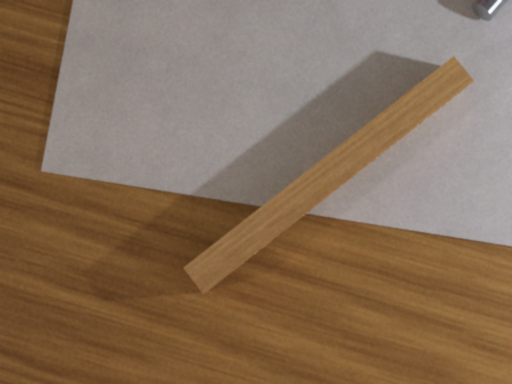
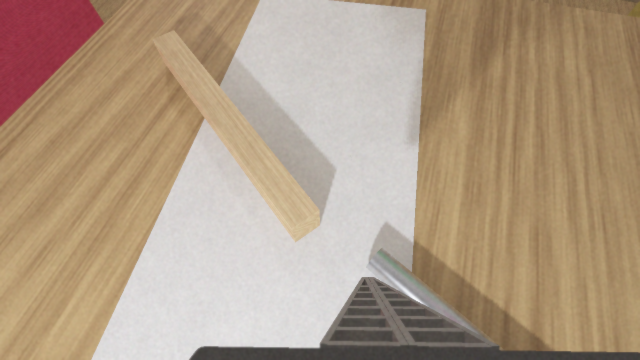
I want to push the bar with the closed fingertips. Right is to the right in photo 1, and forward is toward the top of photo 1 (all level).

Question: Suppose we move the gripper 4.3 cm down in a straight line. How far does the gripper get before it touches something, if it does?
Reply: All the way
